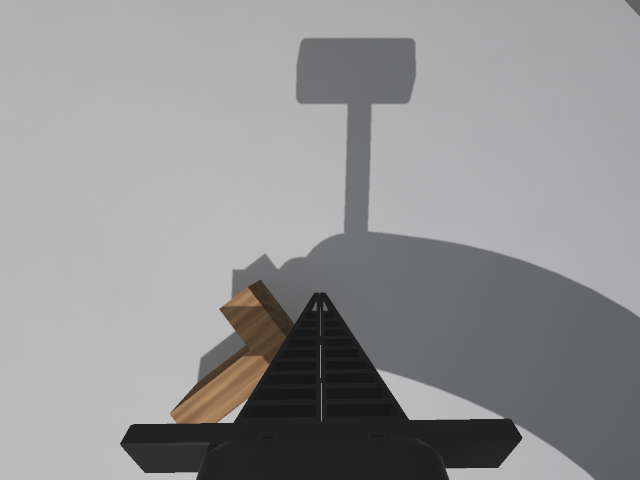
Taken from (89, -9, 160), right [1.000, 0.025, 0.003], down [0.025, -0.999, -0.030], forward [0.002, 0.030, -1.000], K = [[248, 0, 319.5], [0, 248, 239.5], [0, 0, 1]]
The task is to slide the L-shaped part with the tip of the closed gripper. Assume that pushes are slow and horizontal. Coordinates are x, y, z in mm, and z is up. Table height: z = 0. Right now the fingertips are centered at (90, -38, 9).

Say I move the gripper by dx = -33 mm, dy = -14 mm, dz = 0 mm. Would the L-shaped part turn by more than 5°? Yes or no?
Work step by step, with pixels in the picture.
The push goes from (319, 295) to (264, 317).
In the picture, it goes mostly left.
The center of mass is at (247, 354). Projected to the push's height, it's at (250, 350).
The push's line passes above the center of mass.
Pushing left, above the center of mass, turns it counterclockwise.
Answer: Yes

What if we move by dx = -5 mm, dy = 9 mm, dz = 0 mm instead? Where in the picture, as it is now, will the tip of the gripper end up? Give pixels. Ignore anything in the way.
(311, 280)
